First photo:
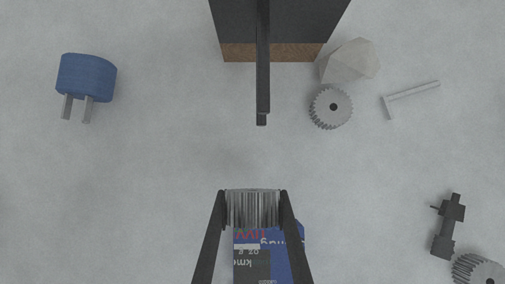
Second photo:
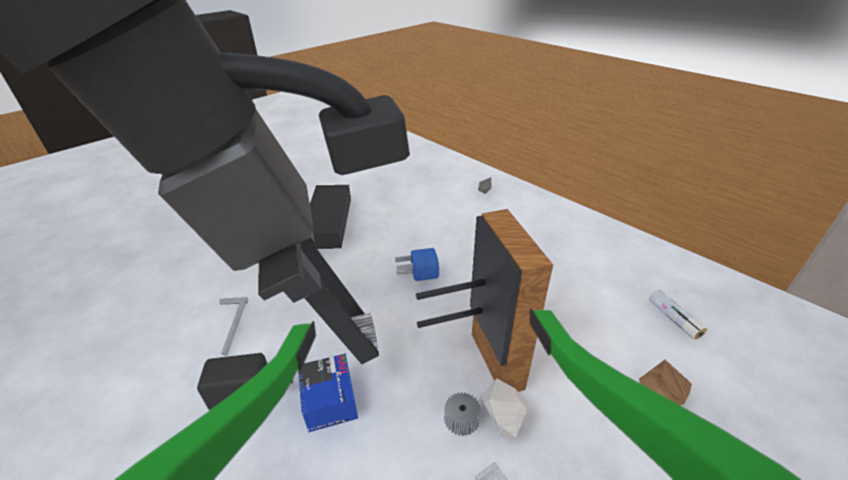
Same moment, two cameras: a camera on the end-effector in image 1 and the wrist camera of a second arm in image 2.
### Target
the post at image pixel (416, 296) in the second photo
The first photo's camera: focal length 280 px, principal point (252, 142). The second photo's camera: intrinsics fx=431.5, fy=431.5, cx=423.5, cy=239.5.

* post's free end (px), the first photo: (263, 113)
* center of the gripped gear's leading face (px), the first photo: (252, 190)
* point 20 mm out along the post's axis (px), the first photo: (263, 166)
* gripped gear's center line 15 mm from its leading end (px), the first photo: (252, 222)
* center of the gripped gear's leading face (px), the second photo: (374, 330)
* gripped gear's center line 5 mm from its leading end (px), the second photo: (367, 332)
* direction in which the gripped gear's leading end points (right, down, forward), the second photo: [0.96, -0.19, 0.21]
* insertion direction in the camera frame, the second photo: [0.96, -0.18, 0.22]
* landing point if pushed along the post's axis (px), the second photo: (415, 321)
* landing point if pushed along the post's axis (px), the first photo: (252, 125)
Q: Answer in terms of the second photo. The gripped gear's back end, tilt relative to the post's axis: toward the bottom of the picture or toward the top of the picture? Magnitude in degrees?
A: down, 1°
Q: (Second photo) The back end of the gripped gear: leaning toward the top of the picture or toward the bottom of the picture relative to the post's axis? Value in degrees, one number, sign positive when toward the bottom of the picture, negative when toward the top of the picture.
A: 1
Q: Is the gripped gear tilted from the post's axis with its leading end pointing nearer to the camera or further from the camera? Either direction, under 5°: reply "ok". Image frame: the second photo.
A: ok
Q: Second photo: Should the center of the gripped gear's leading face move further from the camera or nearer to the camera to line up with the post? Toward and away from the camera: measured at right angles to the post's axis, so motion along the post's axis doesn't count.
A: nearer
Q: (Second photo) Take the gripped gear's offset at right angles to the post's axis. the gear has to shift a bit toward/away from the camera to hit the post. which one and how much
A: toward, 24 mm
